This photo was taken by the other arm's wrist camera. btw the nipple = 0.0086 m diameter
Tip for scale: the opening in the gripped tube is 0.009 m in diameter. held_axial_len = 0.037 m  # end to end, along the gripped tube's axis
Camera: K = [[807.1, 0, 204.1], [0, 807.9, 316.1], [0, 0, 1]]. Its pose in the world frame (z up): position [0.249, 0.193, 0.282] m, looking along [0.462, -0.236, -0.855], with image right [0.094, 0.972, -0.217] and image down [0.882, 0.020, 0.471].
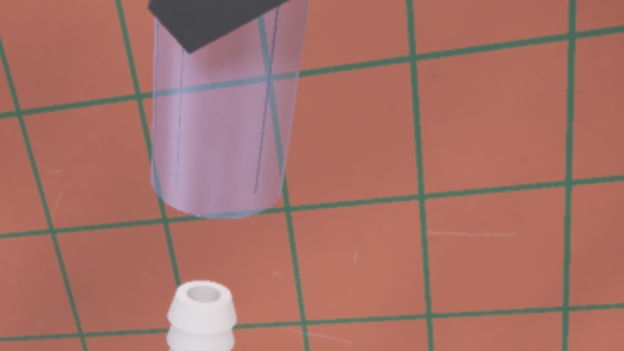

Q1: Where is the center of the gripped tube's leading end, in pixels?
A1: (216, 184)
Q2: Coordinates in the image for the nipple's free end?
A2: (203, 294)
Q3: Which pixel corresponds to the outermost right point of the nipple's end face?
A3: (231, 295)
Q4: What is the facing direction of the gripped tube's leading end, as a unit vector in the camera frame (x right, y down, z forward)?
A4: [-0.06, 0.76, 0.65]
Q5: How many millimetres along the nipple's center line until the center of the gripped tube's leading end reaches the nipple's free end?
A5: 15.1 mm
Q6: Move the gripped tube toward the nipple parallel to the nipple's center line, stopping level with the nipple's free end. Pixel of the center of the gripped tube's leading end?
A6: (207, 303)
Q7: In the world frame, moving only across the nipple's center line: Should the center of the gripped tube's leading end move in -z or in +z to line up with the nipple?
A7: -z
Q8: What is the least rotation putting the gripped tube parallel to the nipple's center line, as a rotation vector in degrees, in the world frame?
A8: [-1, -9, 2]
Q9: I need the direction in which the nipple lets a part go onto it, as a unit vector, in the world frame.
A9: [0.99, -0.16, -0.02]
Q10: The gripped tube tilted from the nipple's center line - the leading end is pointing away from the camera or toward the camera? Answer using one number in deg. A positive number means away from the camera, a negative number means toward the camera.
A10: +10
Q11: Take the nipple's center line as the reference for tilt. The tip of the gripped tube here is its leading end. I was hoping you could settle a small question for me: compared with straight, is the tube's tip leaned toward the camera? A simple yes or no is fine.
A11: No
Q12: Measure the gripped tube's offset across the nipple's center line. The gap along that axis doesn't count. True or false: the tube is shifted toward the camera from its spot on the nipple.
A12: True
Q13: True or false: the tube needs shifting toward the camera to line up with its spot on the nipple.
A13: False
